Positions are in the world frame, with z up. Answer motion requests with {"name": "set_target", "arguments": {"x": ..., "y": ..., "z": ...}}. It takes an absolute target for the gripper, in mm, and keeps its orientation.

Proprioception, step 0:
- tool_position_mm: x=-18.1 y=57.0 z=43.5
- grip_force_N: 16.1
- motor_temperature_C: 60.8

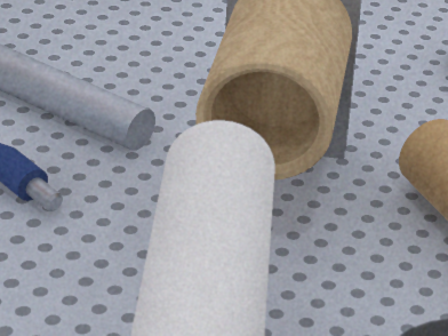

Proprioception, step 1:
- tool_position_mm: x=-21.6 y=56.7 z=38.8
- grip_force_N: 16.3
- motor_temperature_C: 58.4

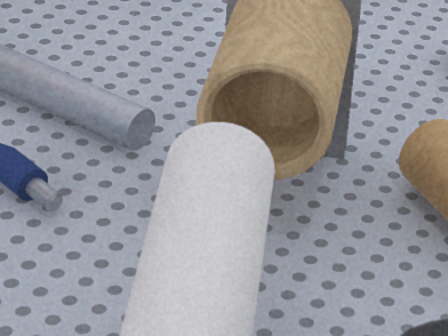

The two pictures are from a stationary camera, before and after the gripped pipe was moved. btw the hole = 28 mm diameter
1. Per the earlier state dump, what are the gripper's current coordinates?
x=-21.6 y=56.7 z=38.8
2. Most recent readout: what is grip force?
16.3 N
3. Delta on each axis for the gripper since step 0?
x=-3.5 y=-0.3 z=-4.7
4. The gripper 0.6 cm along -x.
{"name": "set_target", "arguments": {"x": -27.6, "y": 56.7, "z": 38.8}}
